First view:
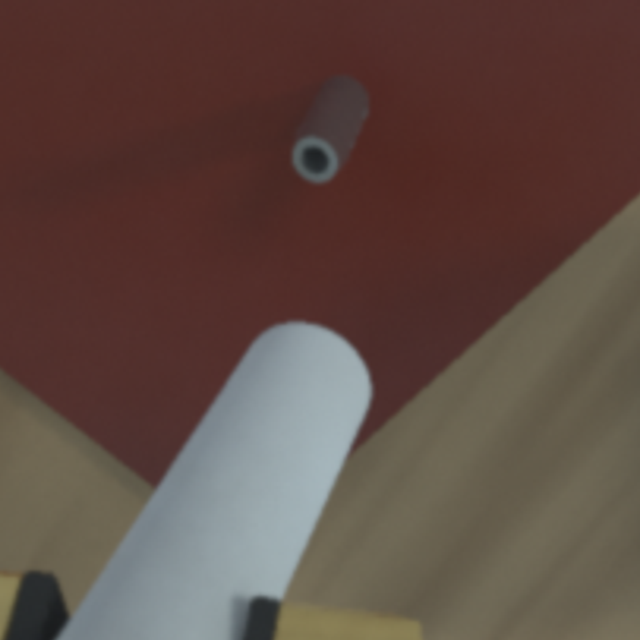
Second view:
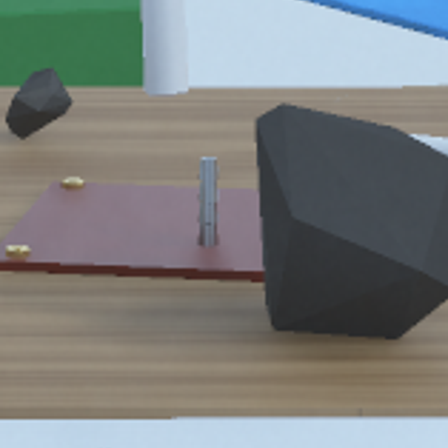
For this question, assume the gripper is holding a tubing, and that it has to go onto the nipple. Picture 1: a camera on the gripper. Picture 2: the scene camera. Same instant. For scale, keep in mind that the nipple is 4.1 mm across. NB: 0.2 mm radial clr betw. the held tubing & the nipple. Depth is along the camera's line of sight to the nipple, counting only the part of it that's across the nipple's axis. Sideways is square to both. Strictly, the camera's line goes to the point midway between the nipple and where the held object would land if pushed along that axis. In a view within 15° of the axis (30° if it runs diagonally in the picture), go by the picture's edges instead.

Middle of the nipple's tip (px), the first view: x=315, y=160
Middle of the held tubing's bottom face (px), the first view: x=309, y=380
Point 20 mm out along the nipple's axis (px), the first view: x=269, y=250
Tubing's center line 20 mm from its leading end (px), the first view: x=234, y=516
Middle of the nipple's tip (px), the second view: x=208, y=158
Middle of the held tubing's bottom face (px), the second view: x=166, y=93
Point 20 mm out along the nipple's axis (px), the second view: x=209, y=59
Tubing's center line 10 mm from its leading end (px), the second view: x=164, y=42
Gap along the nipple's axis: 14.4 mm
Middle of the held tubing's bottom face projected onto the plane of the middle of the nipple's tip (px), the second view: x=166, y=165
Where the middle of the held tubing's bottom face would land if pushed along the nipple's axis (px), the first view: x=335, y=306
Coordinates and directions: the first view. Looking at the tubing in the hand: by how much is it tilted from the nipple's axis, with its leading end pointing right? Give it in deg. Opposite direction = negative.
4
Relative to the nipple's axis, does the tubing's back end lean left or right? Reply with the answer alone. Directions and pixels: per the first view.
Left
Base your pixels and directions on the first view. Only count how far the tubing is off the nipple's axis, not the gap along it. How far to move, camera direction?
9.8 mm toward the camera.
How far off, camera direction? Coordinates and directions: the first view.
9.8 mm too far from the camera.
